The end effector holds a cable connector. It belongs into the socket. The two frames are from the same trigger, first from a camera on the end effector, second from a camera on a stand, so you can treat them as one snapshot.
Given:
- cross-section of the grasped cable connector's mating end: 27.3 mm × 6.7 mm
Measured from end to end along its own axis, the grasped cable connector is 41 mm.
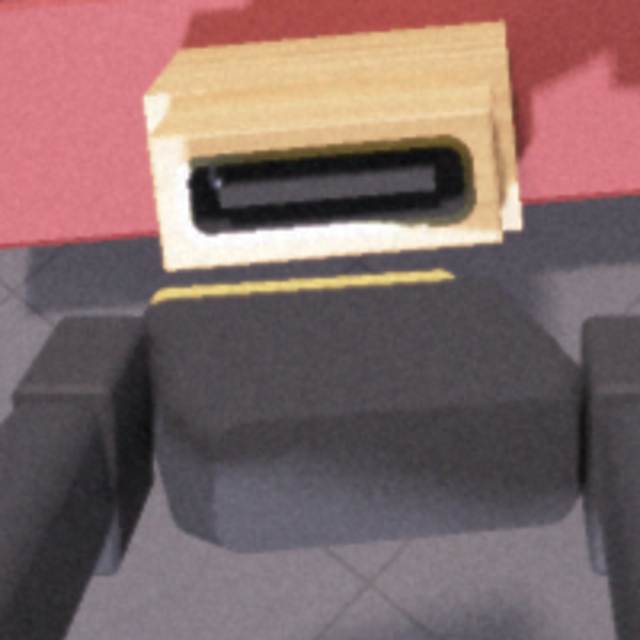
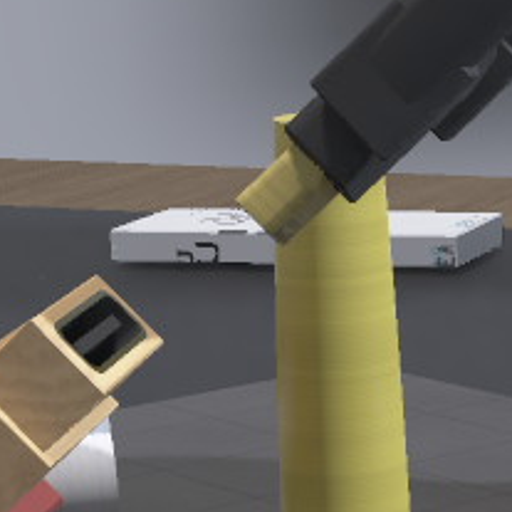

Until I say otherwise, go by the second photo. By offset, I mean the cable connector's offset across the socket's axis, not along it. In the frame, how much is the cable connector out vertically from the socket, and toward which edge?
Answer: 4.6 mm, toward the bottom edge
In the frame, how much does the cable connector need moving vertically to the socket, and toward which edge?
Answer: 4.6 mm, toward the top edge
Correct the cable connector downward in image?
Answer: No
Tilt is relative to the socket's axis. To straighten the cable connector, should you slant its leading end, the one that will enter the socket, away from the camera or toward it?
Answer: away
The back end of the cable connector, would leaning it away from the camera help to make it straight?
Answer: No
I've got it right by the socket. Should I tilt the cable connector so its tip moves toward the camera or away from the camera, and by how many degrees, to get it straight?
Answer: Tip away from the camera, 14°
